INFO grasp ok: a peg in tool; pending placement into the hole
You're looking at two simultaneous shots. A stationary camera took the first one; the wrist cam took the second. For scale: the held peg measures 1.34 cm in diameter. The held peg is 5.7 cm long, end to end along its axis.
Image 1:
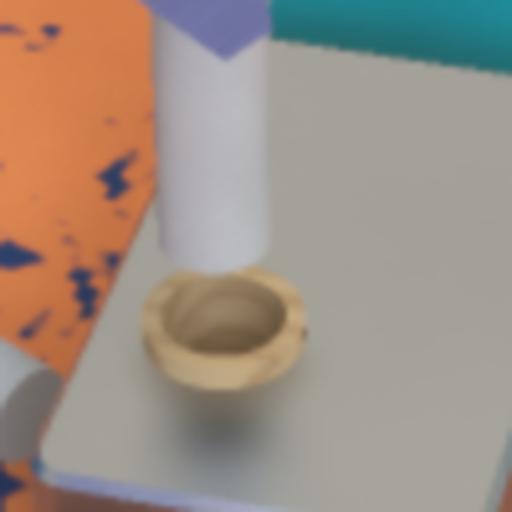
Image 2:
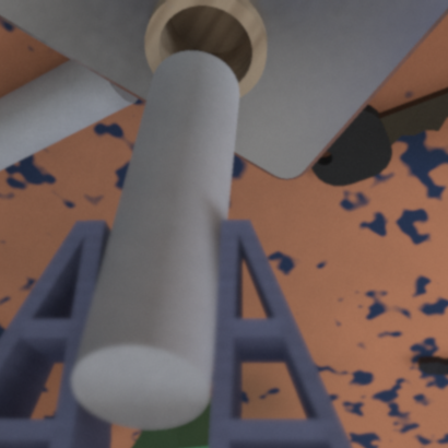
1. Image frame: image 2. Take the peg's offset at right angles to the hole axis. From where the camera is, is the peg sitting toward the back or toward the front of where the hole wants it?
back
